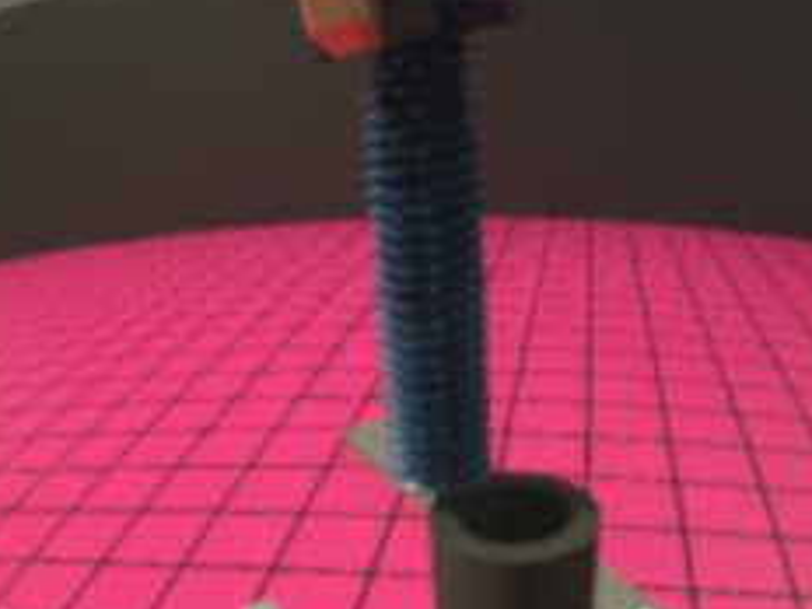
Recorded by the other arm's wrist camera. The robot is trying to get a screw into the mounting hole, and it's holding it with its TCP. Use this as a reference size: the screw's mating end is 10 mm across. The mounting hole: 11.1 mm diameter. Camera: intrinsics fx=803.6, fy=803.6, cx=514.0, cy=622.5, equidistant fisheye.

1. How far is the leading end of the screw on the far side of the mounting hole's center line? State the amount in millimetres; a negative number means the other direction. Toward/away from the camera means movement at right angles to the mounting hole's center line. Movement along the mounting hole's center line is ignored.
+4
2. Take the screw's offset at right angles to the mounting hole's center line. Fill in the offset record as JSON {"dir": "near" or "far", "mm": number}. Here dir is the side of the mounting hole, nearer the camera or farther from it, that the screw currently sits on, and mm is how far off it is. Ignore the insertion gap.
{"dir": "far", "mm": 4}
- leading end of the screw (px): [442, 471]
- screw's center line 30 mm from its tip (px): [424, 153]
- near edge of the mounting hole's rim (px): [517, 545]
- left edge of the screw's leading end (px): [392, 473]
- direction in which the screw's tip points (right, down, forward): [0.01, 0.78, 0.63]
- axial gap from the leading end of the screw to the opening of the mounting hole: 2 mm
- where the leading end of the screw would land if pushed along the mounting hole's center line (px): [443, 491]
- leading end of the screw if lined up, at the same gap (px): [514, 491]
